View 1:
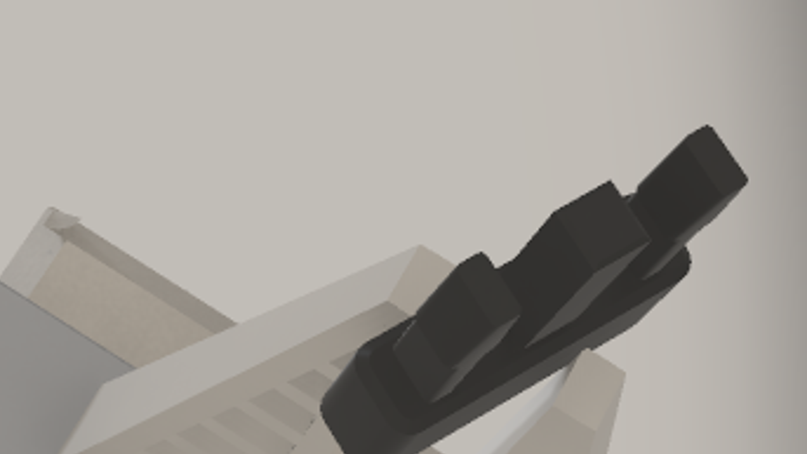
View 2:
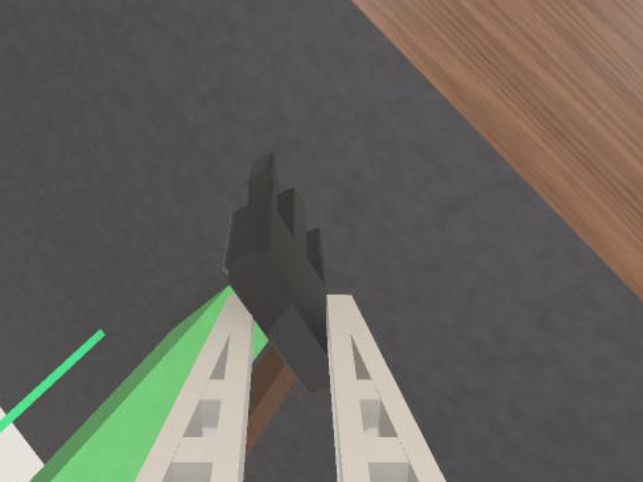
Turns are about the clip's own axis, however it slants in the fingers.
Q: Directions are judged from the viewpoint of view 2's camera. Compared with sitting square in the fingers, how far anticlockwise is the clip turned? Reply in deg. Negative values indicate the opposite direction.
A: 27.6
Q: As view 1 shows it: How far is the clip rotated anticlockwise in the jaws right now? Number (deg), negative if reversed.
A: -27.6
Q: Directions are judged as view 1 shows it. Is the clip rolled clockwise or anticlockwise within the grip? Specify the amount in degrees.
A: 27.6° clockwise
